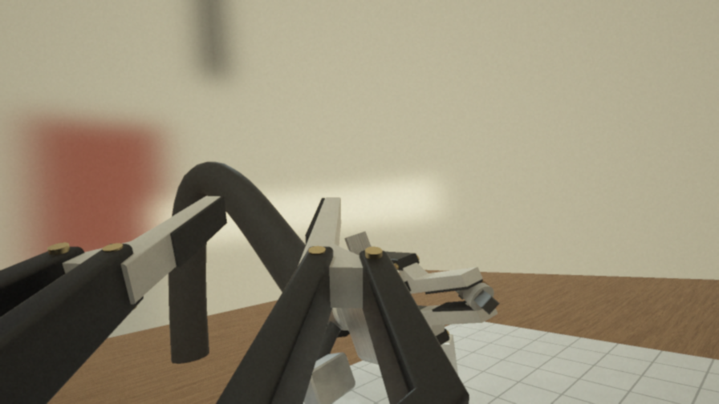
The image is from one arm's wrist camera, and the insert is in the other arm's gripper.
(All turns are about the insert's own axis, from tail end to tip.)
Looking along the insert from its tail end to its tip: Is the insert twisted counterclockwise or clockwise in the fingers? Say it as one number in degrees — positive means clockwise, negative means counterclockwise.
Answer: 27

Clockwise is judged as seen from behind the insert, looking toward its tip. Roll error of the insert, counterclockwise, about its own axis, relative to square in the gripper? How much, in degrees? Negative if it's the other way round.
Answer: -27

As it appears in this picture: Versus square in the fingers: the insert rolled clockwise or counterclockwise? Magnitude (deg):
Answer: 27 degrees counterclockwise

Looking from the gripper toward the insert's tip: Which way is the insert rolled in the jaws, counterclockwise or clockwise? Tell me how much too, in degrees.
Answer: 27 degrees clockwise
